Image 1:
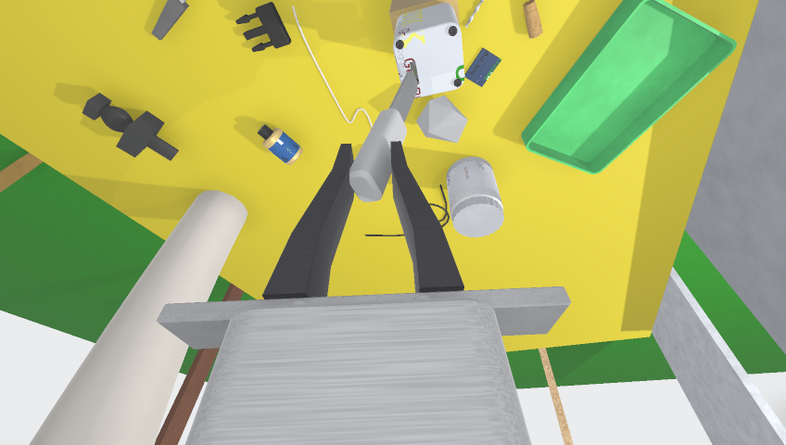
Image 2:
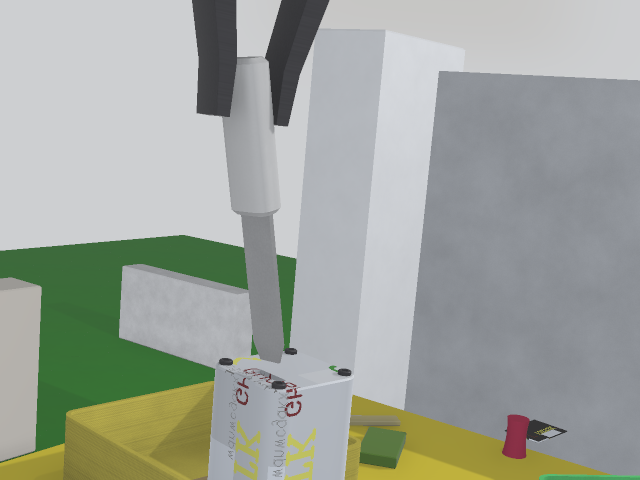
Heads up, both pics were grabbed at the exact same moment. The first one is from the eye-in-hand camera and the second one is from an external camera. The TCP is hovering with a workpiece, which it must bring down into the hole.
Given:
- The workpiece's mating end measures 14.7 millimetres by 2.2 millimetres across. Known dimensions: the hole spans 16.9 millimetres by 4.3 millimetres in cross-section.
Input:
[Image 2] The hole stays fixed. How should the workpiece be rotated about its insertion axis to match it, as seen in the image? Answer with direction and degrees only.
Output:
clockwise 11 degrees

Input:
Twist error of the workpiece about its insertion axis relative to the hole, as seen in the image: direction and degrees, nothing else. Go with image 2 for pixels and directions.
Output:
counterclockwise 11°

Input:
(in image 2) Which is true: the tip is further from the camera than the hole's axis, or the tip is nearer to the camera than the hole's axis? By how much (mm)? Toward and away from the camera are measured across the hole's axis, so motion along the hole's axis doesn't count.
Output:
nearer, 0.1 mm

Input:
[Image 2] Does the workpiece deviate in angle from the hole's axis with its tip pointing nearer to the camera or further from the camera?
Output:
further

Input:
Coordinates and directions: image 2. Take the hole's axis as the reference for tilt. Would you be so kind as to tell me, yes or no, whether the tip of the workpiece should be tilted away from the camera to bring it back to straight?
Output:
No

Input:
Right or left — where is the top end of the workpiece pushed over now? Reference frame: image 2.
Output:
It is pushed over to the left.

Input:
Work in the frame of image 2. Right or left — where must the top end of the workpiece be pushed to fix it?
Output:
It must be pushed to the right.

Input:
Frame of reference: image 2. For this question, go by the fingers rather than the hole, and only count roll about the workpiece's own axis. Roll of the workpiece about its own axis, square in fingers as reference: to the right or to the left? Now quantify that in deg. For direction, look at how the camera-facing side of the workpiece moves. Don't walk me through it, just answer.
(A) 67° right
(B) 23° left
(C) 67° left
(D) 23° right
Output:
D
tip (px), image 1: [414, 77]
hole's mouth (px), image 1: [414, 73]
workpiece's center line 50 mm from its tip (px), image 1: [398, 111]
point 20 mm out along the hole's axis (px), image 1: [414, 85]
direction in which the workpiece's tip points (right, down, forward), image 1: [0.24, -0.73, 0.64]
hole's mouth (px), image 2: [269, 375]
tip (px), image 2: [270, 360]
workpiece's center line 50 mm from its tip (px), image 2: [259, 243]
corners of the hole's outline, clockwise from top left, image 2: [252, 370], [260, 369], [286, 380], [278, 382]
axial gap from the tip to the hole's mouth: 6.2 mm
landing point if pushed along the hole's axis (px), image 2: [269, 375]
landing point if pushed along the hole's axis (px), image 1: [414, 73]
